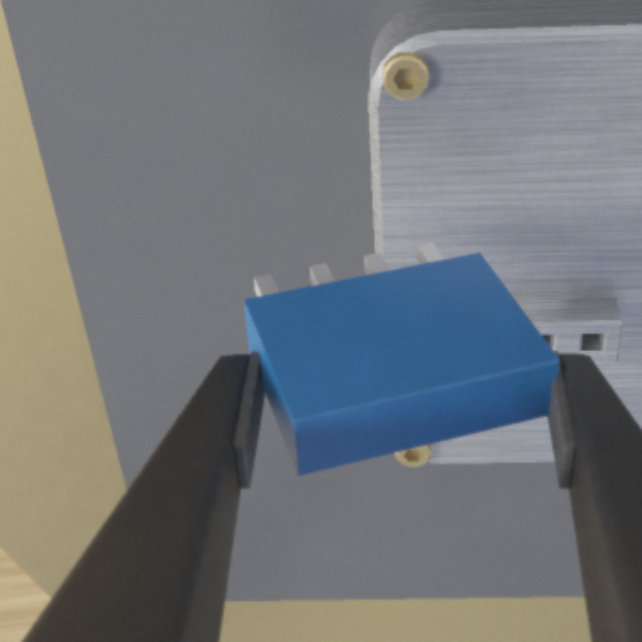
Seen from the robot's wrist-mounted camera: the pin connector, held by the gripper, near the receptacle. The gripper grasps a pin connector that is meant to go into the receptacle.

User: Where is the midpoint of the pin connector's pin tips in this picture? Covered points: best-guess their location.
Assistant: (345, 266)

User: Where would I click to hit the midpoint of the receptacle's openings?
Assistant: (518, 345)

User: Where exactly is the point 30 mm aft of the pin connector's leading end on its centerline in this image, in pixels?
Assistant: (418, 396)

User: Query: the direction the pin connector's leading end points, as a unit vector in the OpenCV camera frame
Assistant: [-0.32, -0.60, 0.74]

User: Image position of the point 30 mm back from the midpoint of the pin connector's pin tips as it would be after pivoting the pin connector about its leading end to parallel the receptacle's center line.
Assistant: (337, 406)

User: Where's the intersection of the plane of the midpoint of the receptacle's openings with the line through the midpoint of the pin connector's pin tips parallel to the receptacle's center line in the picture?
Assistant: (347, 224)

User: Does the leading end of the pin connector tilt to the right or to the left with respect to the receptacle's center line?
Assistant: Left

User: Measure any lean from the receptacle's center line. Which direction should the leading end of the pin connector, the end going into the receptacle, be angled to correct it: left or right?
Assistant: right

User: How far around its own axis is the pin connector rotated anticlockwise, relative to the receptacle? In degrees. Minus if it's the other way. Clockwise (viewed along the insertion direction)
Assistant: -1

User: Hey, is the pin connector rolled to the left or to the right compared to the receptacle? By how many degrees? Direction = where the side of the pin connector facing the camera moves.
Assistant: Right, 1°

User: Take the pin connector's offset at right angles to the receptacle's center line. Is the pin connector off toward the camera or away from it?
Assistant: toward

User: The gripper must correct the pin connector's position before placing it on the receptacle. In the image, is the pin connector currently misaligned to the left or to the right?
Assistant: To the left
